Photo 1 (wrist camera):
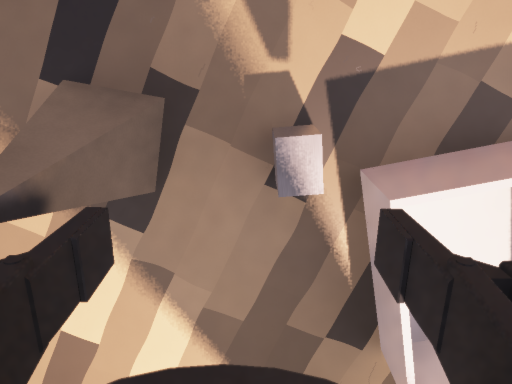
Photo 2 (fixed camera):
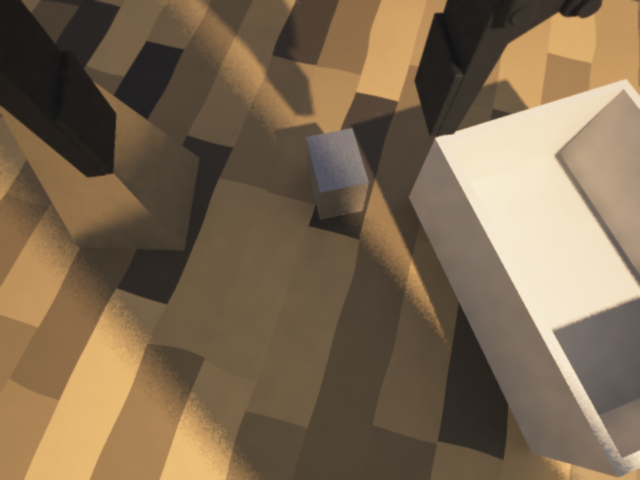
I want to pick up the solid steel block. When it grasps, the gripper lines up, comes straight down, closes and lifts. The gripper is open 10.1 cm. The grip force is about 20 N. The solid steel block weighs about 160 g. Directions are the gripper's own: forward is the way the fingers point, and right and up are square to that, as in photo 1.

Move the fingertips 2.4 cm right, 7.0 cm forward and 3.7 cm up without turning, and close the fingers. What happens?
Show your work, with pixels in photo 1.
Open fingertips: [196, 113] and [390, 115]
Their height above the table: 0.9 cm
Way in: clear.
The fingers overlap it by 2.1 cm from their tips.
Width at the pads: 2.2 cm
Once gripped, the pads press on it head-on.
Weight: about 160 g
Center of mass: [296, 159], 1.4 cm horizontally from the middle of where it's gripped
The pads can hold that.
Answer: It's held firmly, and lifts cleanly.

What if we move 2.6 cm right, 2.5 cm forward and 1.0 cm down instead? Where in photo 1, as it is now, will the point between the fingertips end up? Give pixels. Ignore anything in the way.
[302, 233]

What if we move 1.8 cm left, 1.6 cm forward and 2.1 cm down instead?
[205, 263]

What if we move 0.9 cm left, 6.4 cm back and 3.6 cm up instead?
[190, 207]

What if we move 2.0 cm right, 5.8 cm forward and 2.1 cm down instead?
[284, 226]

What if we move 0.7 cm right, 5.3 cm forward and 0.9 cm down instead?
[261, 208]

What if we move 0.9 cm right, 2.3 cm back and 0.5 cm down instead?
[269, 279]

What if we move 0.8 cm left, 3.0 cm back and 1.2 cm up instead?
[216, 241]

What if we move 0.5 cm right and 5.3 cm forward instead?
[257, 192]
